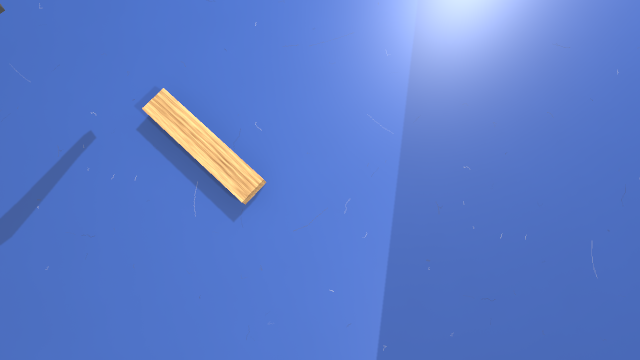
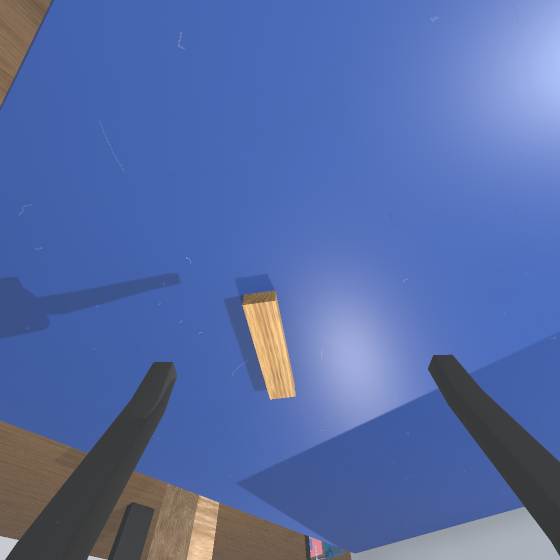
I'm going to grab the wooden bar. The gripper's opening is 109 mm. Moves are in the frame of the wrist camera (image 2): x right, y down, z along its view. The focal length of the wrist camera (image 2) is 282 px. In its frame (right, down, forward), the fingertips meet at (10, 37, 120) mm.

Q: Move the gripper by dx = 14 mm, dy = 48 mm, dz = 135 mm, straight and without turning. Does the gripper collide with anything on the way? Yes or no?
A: No

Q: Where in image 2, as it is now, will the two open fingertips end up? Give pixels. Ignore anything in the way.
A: (245, 375) and (366, 372)
